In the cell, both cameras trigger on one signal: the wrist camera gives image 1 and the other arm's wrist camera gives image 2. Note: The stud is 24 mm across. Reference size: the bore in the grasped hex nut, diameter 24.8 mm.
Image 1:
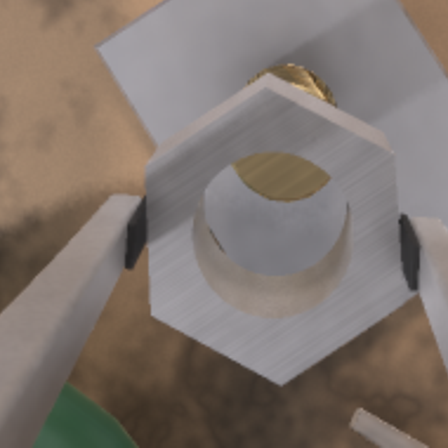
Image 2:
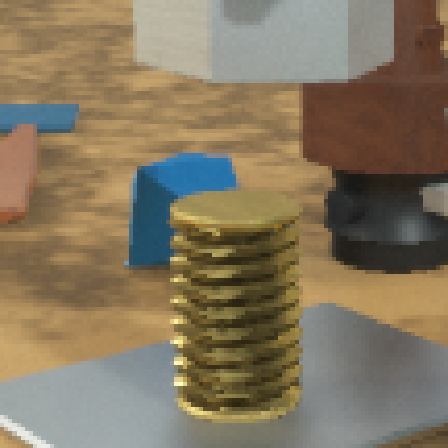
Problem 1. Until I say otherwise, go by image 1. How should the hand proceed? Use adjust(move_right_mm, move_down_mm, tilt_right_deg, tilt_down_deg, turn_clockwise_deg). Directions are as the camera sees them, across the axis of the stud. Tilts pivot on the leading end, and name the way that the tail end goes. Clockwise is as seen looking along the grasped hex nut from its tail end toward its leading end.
adjust(1.6, -5.6, 0, 0, 0)
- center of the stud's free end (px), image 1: [285, 142]
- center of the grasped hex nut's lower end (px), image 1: [275, 202]
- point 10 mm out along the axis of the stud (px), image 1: [284, 152]
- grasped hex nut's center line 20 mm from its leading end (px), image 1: [273, 233]
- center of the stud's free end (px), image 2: [235, 204]
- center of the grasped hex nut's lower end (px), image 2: [266, 63]
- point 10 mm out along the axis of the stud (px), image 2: [234, 149]
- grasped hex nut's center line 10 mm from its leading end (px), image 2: [266, 4]
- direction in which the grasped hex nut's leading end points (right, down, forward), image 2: [-0.03, 0.94, 0.34]
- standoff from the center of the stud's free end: 25.4 mm
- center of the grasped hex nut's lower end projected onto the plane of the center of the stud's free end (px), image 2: [268, 206]
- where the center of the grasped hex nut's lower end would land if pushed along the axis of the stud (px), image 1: [277, 171]
